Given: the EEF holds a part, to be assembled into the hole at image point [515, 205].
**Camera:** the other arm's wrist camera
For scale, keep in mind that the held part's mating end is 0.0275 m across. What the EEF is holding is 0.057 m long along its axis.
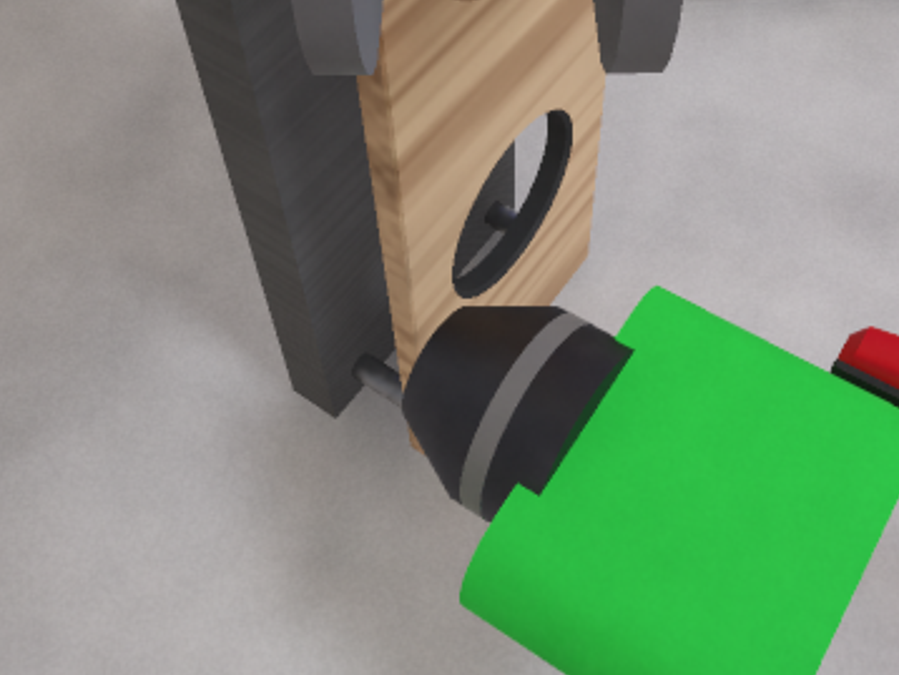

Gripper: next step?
Swing the part's rear end 2° toward the bottom of the picture, pivoting on its tip. Move the part 24.5 mm toward the top of the picture and 24.5 mm further from the camera. Then slide it straight in.
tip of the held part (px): (441, 363)
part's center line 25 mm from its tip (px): (606, 459)
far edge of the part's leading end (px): (461, 370)
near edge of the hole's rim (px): (487, 180)
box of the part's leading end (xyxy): [402, 305, 477, 420]
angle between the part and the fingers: 0°
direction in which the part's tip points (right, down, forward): [-0.84, -0.41, 0.35]
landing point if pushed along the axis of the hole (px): (375, 322)
